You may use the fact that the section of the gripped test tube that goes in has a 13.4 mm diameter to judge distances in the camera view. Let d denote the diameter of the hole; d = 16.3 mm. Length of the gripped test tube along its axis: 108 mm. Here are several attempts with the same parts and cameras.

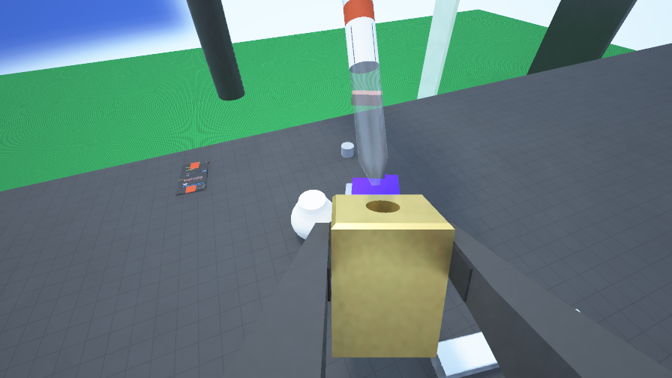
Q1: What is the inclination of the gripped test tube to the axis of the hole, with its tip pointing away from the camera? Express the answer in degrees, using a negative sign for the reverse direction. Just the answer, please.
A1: -14
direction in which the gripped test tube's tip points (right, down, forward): [0.10, 0.99, 0.04]

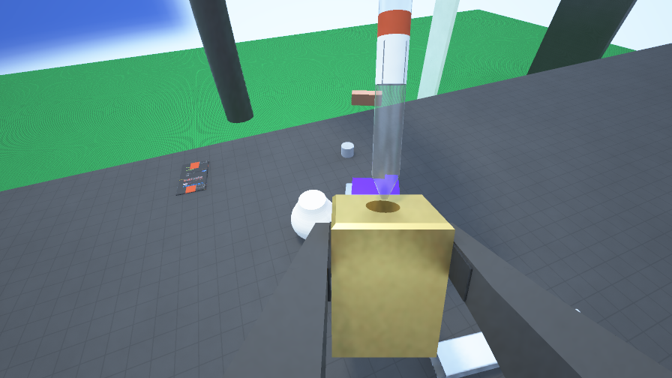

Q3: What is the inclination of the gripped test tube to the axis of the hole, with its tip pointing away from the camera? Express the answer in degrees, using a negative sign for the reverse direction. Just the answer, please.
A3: 0
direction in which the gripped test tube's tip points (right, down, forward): [0.00, 0.95, 0.30]

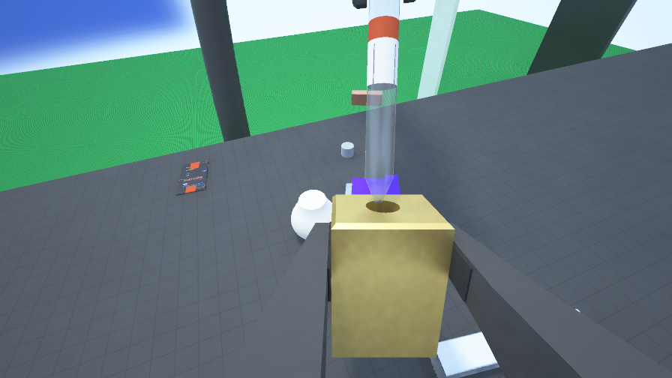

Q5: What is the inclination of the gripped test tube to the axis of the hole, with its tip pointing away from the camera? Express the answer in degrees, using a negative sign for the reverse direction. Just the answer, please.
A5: -10
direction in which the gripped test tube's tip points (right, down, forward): [-0.01, 0.99, 0.14]

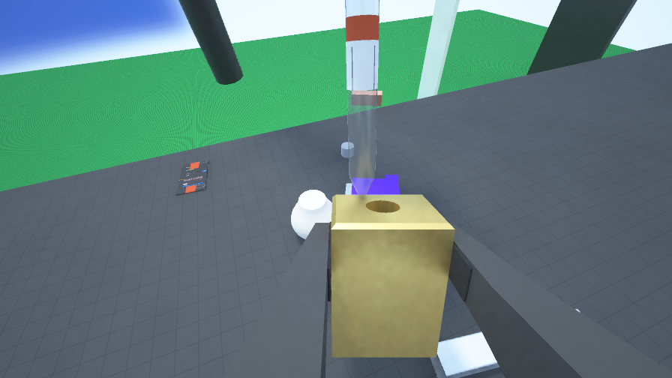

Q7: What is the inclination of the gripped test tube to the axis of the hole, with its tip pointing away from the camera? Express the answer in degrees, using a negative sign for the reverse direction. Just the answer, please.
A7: 9
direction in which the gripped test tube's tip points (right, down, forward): [0.04, 0.90, 0.44]

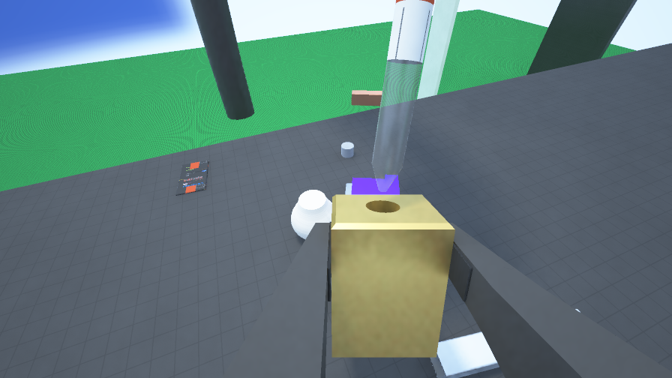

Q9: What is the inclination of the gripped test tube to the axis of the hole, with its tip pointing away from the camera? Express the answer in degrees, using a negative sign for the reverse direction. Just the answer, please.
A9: 2
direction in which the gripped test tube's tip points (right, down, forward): [-0.10, 0.93, 0.35]

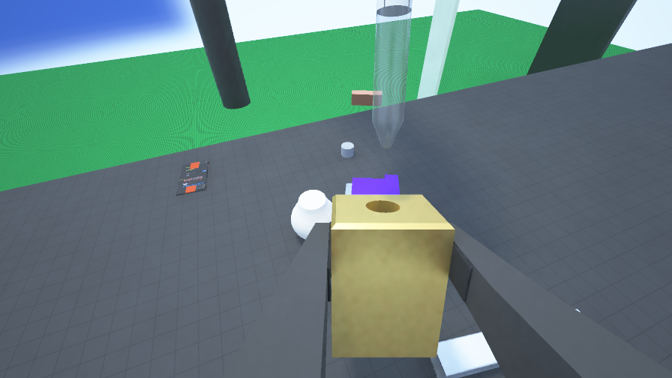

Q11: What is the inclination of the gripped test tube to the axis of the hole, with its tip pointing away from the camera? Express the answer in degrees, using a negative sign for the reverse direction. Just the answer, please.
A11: 0
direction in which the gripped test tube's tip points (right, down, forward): [0.00, 0.95, 0.30]
